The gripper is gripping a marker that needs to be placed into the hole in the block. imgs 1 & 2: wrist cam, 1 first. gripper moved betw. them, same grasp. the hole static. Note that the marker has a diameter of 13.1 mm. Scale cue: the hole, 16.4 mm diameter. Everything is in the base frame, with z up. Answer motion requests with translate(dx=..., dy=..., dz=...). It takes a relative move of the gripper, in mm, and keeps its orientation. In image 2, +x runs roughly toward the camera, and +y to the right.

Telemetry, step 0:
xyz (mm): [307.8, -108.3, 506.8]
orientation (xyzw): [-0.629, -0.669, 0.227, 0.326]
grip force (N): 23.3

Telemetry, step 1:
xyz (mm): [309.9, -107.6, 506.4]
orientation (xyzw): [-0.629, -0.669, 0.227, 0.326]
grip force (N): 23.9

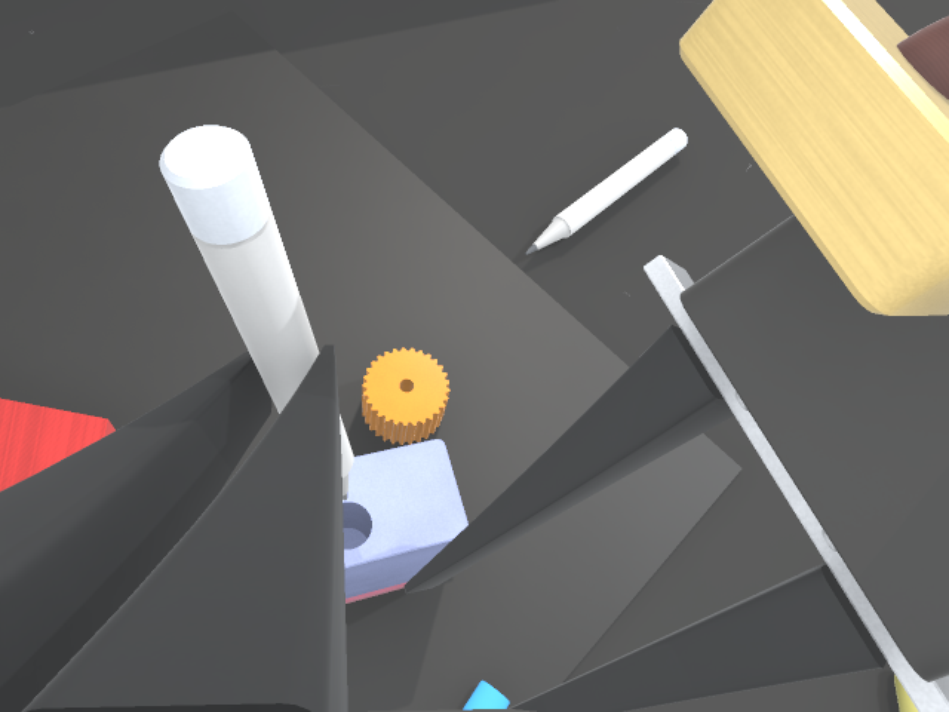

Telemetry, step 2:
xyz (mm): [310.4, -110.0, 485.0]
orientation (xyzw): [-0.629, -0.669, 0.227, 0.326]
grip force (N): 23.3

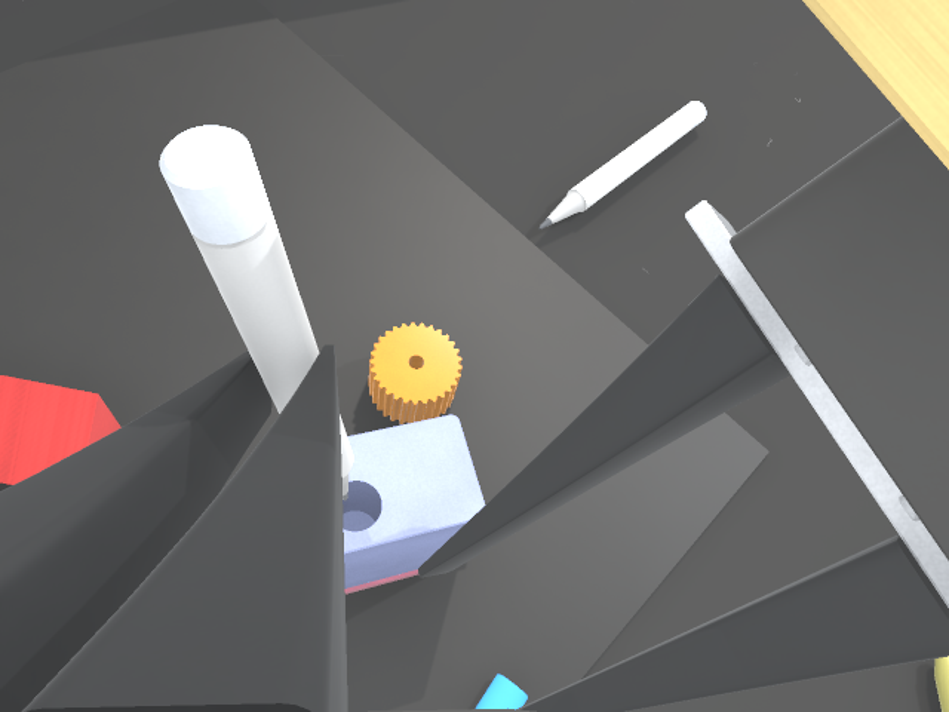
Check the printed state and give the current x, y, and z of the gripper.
[310.4, -110.0, 485.0]
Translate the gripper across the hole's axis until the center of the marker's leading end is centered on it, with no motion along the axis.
translate(dx=0.1, dy=3.3, dz=0.0)
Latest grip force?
23.3 N
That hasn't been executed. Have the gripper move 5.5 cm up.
translate(dx=0.0, dy=0.0, dz=55.0)
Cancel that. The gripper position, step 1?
[309.9, -107.6, 506.4]
